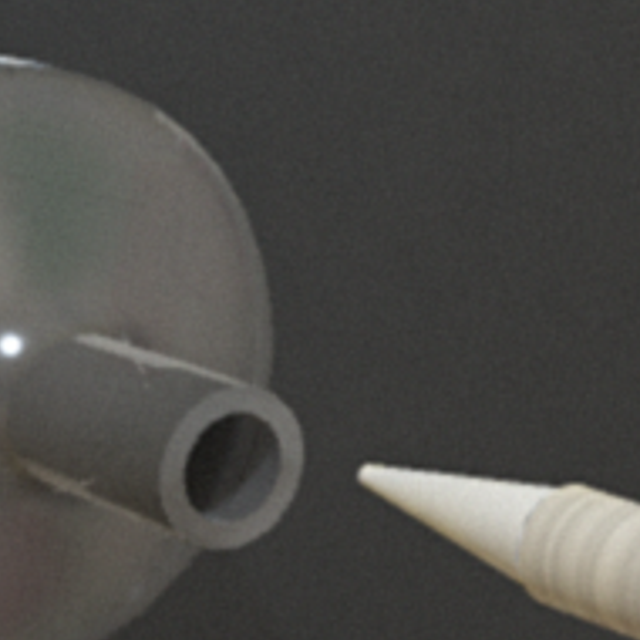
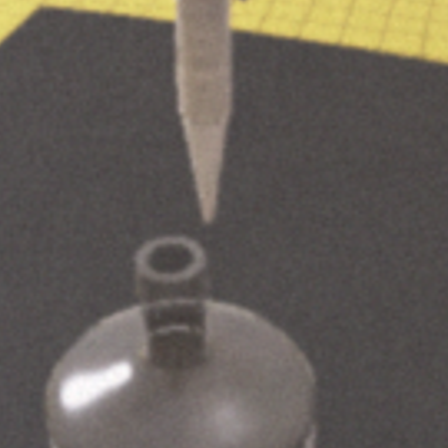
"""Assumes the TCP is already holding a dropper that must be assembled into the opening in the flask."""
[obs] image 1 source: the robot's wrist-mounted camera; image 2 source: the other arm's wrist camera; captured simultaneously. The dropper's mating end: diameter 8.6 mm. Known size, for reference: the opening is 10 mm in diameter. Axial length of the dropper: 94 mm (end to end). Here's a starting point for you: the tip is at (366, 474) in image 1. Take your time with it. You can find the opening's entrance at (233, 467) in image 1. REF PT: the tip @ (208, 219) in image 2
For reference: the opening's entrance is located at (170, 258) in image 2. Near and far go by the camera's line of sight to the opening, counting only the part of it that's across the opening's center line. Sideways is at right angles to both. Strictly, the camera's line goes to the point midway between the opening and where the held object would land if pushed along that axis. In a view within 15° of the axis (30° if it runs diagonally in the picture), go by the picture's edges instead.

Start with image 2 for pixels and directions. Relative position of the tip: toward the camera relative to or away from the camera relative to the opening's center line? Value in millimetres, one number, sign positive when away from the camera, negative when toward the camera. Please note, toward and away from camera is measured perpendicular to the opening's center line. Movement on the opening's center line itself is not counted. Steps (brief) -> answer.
Image 2: tip at (208, 219), opening at (170, 258)
Image 1: tip at (366, 474), opening at (233, 467)
Let g be the gap along the axis, d the offset away from image 2's camera, and s the offset to the right in image 2
s ≈ 8.3 mm
In image 2 it looks 7.5 mm out along the axis: 0.77 g + 0.64 d - 0.02 s = 7.5
In image 1 it looks -3.5 mm across the axis (down is positive): -0.99 d - 0.1 s = -3.5
Solving: g = 7.7 mm, d = 2.7 mm
=> 2.7
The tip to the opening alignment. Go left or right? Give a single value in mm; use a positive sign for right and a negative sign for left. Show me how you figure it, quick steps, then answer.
Tip at (208, 219), opening at (170, 258)
Gap along the axis ≈ 7.7 mm
Pushed straight in, it lands at (209, 248)
Its miss has a component of 39.9 px right
Scale that way ≈ 4.82 px/mm
Offset = 39.9 / 4.82 = 8.3 mm
=> -8.3
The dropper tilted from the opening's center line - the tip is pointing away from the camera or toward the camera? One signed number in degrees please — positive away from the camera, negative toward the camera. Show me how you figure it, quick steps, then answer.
If it were straight, the dropper would be seen about 53° from end-on
It's seen about 53° from end-on
Its rear end leans 53 - 53 = 0°
=> 0
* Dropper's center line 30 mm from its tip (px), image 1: (595, 555)
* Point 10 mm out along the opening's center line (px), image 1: (300, 492)
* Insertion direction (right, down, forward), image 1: [-0.74, -0.12, 0.66]
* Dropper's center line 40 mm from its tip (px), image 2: (203, 45)
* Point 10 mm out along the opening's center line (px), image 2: (167, 220)
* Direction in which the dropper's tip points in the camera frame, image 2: [-0.03, 0.74, 0.67]
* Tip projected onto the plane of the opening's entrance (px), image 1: (315, 456)
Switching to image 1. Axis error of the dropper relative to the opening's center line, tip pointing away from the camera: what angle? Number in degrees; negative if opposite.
0
